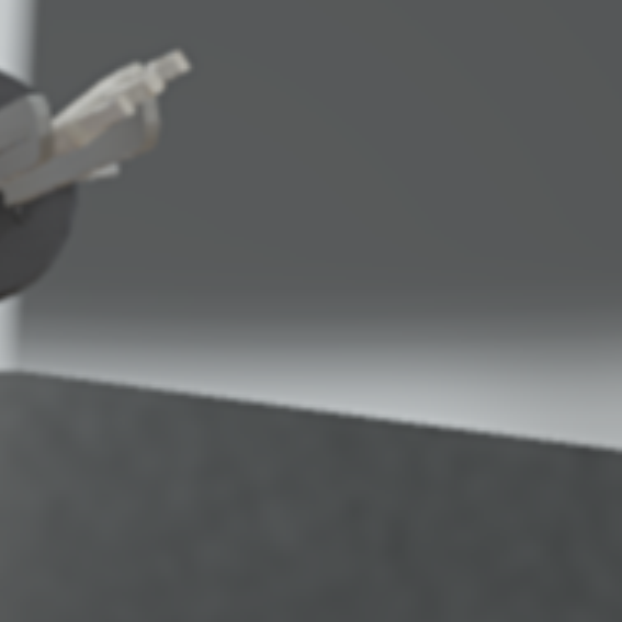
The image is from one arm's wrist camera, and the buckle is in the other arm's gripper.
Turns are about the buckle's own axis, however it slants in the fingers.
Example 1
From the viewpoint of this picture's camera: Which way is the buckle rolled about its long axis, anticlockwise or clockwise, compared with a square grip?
anticlockwise

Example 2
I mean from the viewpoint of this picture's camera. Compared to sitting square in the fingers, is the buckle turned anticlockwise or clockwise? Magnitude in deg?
29 degrees anticlockwise

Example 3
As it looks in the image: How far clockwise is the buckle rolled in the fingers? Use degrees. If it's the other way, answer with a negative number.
-29
